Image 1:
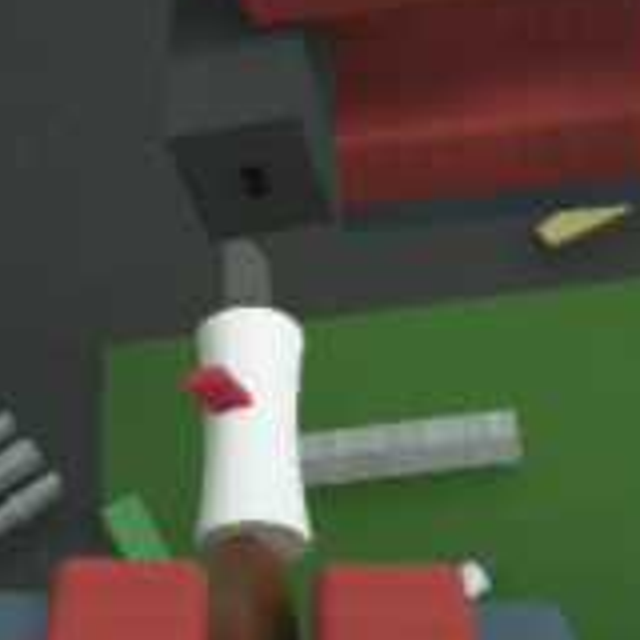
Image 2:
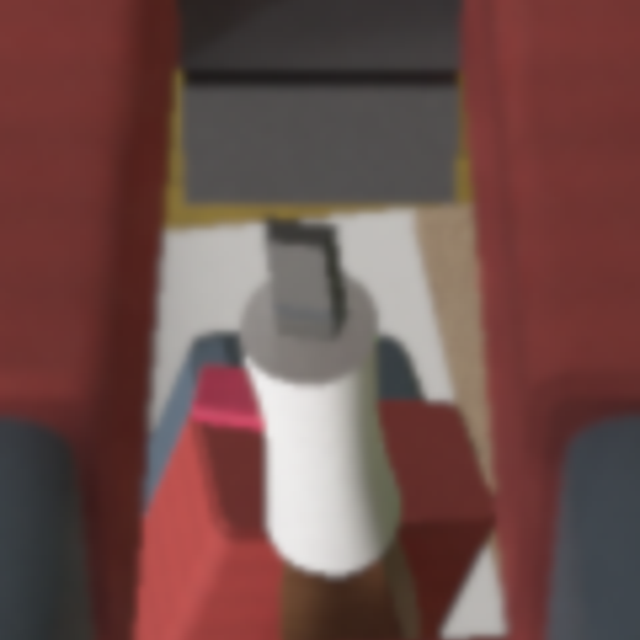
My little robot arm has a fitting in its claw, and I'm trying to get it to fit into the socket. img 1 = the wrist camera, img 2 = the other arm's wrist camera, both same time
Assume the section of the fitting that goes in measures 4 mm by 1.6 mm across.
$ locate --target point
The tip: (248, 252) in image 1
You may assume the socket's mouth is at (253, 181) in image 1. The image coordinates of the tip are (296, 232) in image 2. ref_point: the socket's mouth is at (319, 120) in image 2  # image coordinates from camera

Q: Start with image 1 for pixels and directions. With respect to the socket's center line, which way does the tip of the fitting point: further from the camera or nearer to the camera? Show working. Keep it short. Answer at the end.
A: Tip at (248, 252)
20 mm back along its center line: (253, 514)
If it were straight, that would be at (243, 501)
The difference has a component of 14.0 px further from the camera
At about 8.15 px/mm, that's 14.0 / 8.15 = 1.7 mm
Its back end leans asin(1.7 / 20) = 5° that way, so its tip points nearer to the camera
Answer: Nearer
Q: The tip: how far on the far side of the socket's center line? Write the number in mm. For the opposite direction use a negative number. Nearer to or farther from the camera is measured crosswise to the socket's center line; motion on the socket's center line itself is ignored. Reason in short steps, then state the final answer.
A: Image 1: tip at (248, 252), socket at (253, 181)
Image 2: tip at (296, 232), socket at (319, 120)
Let g be the gap along the axis, d the offset away from image 1's camera, and s the offset to the right in image 1
s ≈ -0.3 mm
In image 1 it looks 5.1 mm out along the axis: 0.74 g + 0.67 d = 5.1
In image 2 it looks -1.2 mm across the axis (right is positive): 0.96 d + 0.27 s = -1.2
Solving: g = 7.9 mm, d = -1.2 mm
Answer: -1.2
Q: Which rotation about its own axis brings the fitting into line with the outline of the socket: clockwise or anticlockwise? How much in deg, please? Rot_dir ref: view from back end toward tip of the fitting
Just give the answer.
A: 11 degrees clockwise
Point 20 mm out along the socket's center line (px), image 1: (249, 404)
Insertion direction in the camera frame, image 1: [0.02, -0.72, 0.70]
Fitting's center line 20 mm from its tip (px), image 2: (330, 484)
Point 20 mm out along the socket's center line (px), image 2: (319, 386)
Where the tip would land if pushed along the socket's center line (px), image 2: (295, 121)
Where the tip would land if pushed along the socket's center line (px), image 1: (250, 171)
